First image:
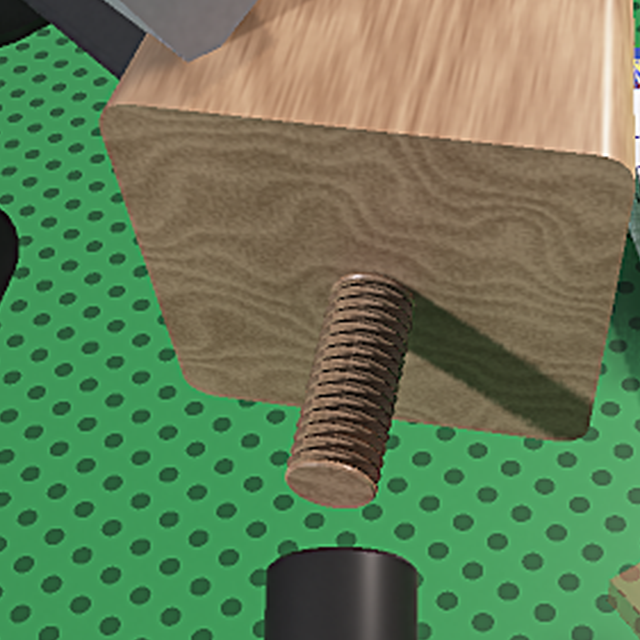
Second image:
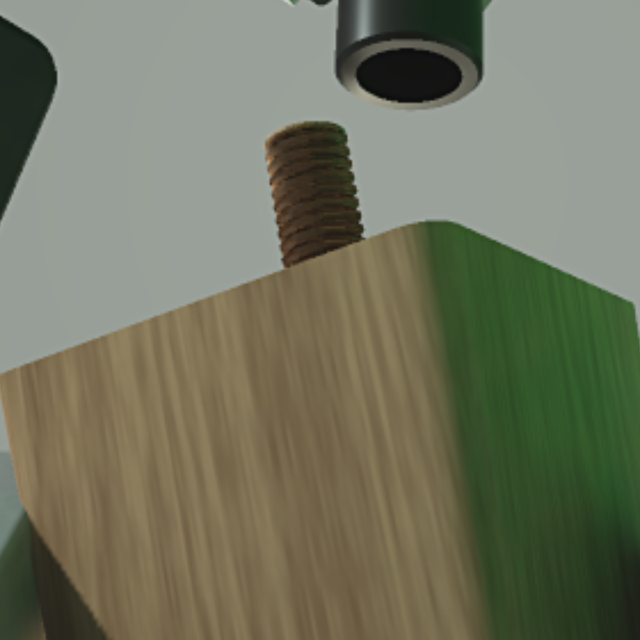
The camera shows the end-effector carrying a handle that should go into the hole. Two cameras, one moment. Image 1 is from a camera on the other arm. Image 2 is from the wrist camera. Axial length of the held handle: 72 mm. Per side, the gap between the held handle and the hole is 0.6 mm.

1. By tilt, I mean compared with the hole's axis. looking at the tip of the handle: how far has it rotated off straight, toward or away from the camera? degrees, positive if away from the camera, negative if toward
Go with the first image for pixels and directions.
-7°
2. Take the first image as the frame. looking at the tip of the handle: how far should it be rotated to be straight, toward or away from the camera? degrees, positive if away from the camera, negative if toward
+7°
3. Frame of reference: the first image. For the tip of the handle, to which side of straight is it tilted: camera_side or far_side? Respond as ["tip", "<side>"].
["tip", "camera_side"]
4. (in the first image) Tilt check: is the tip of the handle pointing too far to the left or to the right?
left
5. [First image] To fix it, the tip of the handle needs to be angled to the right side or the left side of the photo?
It needs to be angled to the right side.
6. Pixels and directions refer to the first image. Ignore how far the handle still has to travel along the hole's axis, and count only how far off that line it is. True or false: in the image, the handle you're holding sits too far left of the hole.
True
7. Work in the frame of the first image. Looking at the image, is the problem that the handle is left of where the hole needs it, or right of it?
It's left of it.
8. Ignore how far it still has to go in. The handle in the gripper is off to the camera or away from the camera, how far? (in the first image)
To the camera, 8 mm.
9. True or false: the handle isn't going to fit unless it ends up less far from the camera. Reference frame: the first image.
False
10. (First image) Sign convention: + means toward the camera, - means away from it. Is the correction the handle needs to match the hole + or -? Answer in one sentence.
The correction is -.
